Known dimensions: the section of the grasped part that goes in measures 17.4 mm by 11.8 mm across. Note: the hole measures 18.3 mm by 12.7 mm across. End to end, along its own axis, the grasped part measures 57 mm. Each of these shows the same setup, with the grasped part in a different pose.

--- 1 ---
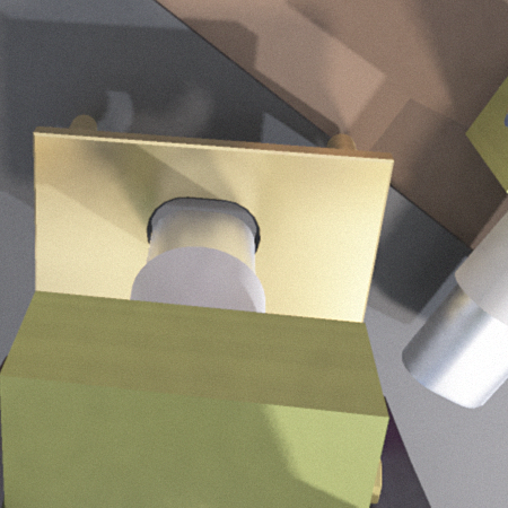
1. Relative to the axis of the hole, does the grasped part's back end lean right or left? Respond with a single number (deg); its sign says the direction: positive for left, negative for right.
0.0

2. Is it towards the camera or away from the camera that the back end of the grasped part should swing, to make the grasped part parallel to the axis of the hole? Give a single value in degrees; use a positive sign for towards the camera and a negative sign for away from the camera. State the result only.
0.0

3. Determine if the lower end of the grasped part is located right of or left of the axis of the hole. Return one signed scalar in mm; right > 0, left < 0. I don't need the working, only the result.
0.0
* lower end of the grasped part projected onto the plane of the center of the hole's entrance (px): [203, 234]
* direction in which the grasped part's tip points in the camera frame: [0.13, -0.43, 0.90]
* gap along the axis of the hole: 2.2 mm

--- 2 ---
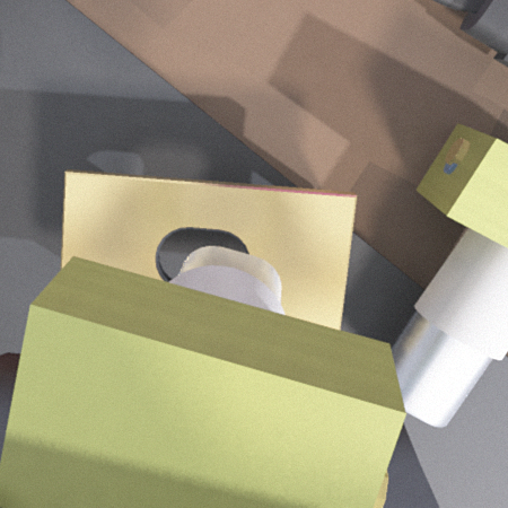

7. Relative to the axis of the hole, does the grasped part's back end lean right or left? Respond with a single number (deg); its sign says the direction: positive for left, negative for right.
5.6

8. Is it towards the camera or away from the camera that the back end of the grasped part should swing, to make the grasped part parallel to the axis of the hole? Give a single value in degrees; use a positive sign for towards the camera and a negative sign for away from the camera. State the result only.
2.3

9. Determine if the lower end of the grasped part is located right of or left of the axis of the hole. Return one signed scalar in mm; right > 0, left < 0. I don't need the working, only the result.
5.3
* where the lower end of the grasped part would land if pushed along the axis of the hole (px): [228, 241]
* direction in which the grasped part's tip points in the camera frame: [0.21, -0.24, 0.95]
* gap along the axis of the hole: 27.2 mm

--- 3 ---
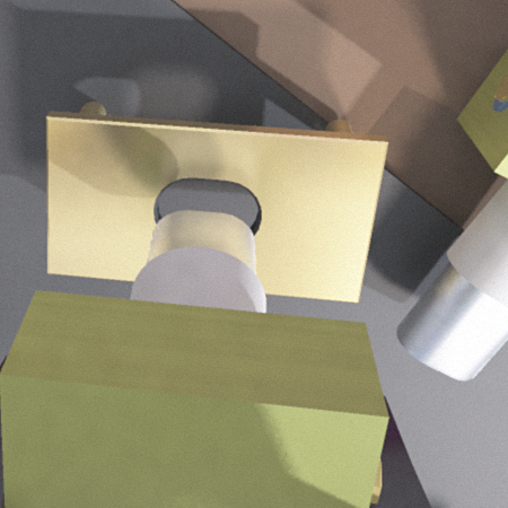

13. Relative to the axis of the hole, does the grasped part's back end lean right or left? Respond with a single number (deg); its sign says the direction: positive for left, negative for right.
0.1

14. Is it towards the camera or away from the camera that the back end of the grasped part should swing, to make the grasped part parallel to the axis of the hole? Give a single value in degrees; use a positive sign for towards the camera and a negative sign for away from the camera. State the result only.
-0.1

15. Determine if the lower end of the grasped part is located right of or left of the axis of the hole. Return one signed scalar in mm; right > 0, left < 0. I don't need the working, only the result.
-0.3
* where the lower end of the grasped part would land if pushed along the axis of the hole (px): [205, 214]
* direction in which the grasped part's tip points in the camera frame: [0.13, -0.42, 0.90]
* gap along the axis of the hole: 10.4 mm

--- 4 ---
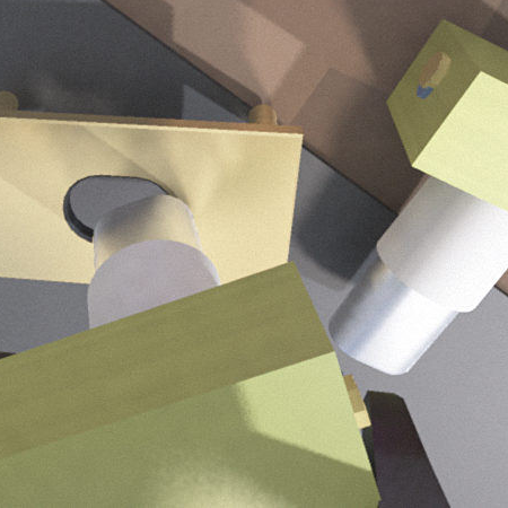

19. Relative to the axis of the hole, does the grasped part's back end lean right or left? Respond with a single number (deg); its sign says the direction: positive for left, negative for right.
-10.3

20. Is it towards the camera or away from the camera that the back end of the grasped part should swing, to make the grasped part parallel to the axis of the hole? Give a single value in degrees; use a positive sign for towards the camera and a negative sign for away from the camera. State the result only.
-3.3

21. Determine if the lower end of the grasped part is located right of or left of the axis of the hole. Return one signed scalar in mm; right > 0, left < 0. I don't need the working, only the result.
4.8
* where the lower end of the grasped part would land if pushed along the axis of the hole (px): [145, 221]
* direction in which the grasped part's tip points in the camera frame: [-0.06, -0.47, 0.88]
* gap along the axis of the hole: 2.5 mm

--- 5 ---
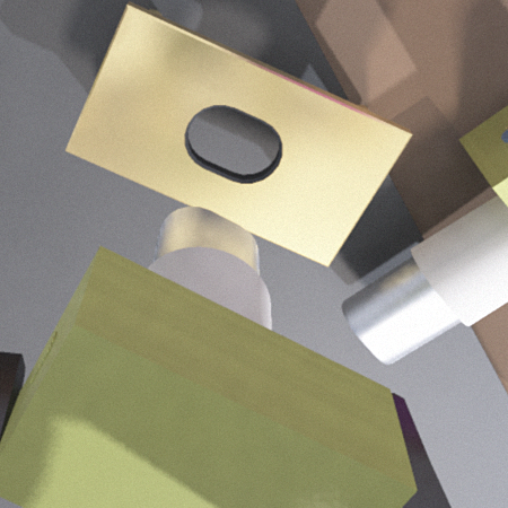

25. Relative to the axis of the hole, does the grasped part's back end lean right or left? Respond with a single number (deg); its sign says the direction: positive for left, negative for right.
0.3

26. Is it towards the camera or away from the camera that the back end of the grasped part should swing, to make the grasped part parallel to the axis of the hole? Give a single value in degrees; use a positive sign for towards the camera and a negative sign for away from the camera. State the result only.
-0.2

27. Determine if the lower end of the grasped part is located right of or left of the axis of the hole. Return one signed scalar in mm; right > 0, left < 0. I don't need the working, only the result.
-3.8
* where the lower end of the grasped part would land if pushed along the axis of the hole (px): [212, 180]
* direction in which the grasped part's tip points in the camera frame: [0.13, -0.42, 0.90]
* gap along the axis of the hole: 26.8 mm

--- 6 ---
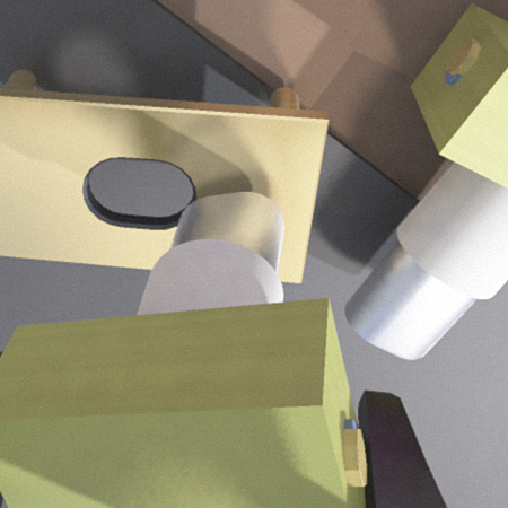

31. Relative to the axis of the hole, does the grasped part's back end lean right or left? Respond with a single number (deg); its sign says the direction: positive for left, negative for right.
6.6

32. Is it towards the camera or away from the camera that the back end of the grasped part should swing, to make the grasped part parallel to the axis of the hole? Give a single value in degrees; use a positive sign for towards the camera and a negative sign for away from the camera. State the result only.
0.5

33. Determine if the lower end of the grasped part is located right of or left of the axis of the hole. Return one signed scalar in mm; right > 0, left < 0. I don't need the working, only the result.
16.0
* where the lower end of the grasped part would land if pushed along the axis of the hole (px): [232, 213]
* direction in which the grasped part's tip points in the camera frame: [0.25, -0.51, 0.83]
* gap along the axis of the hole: 3.0 mm

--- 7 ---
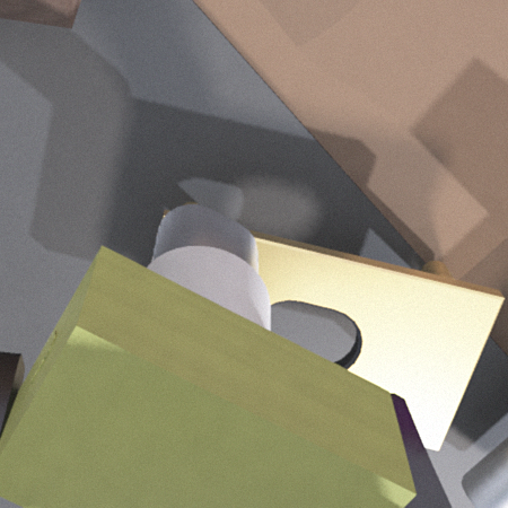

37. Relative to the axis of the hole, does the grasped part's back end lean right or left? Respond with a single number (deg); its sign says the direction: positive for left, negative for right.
1.3

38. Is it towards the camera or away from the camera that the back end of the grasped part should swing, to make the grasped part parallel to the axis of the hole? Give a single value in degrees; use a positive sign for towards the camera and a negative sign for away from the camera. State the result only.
5.5

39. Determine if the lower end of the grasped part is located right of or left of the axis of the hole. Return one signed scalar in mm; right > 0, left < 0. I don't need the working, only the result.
-15.3
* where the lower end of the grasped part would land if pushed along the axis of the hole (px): [207, 238]
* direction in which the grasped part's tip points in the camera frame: [0.13, -0.43, 0.90]
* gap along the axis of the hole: 1.4 mm

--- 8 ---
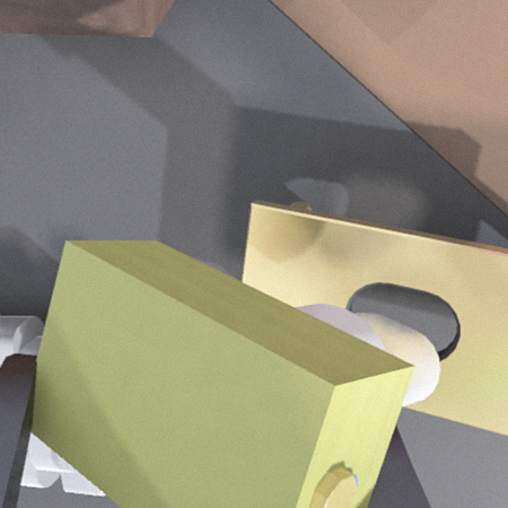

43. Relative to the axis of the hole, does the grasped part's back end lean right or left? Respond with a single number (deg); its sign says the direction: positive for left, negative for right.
22.1

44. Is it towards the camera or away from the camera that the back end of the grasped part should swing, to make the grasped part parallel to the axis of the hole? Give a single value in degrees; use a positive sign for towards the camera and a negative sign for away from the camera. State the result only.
-8.4
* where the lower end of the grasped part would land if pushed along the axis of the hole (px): [401, 322]
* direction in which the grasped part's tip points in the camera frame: [0.70, 0.03, 0.72]
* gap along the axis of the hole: 15.1 mm
